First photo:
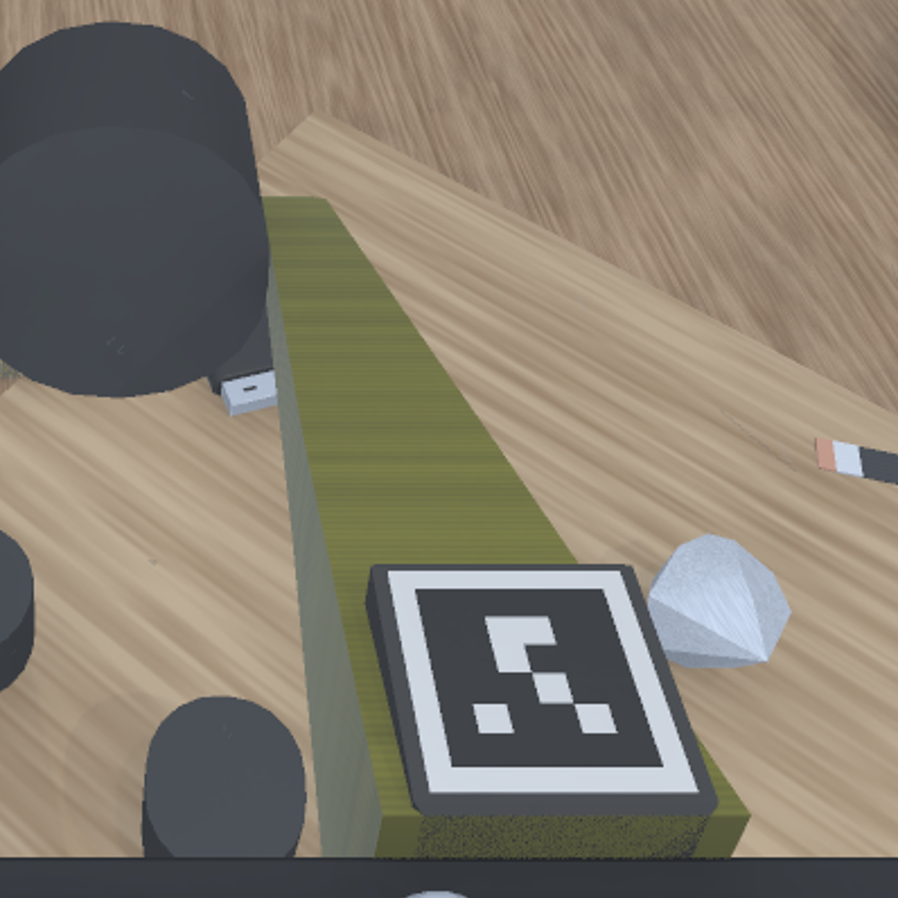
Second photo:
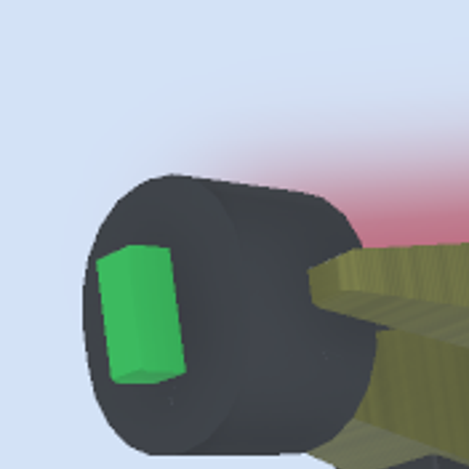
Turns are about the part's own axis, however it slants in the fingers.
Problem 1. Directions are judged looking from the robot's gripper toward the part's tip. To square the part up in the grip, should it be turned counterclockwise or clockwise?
clockwise
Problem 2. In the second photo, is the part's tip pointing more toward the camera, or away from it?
toward
